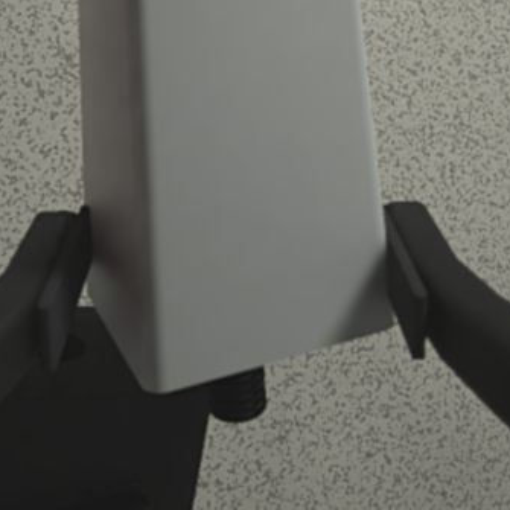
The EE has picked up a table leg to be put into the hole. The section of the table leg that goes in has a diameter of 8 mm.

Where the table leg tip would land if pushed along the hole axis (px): [236, 414]
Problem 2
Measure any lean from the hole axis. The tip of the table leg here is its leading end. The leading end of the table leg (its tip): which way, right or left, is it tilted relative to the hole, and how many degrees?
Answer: Right, 13.4°
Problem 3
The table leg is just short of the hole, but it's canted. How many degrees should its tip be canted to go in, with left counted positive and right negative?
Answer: +13.4°
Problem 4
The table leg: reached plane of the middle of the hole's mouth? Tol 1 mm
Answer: Yes
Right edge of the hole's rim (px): [86, 350]
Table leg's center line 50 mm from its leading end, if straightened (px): [306, 34]
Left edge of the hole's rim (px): [27, 341]
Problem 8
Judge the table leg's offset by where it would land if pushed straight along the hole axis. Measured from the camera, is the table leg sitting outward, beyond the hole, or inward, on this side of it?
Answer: Inward
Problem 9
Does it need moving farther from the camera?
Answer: Yes.
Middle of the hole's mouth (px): [57, 346]
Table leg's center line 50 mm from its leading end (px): [212, 30]
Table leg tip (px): [237, 407]
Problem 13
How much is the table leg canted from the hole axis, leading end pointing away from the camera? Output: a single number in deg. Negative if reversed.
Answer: 0.9
